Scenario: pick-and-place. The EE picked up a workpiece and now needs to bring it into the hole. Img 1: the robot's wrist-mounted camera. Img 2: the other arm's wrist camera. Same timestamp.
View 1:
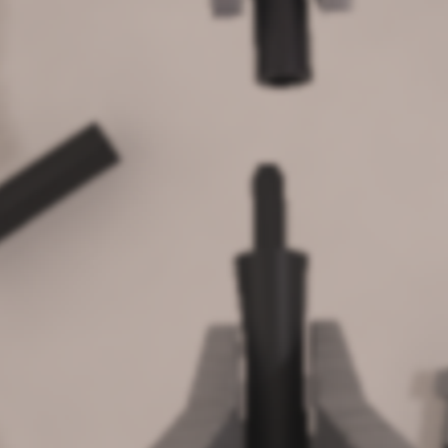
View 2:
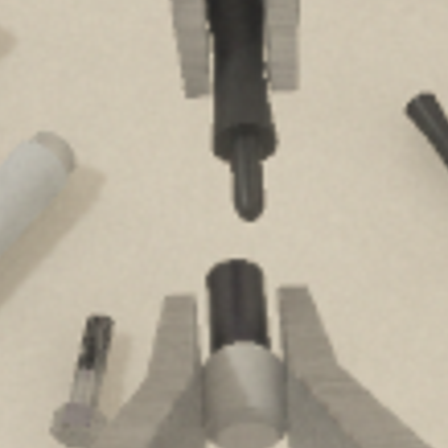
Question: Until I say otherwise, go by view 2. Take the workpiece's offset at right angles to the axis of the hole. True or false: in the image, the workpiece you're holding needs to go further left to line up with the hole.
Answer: True
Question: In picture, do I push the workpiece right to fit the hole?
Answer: No
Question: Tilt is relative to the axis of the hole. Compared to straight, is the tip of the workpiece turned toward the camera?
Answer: No
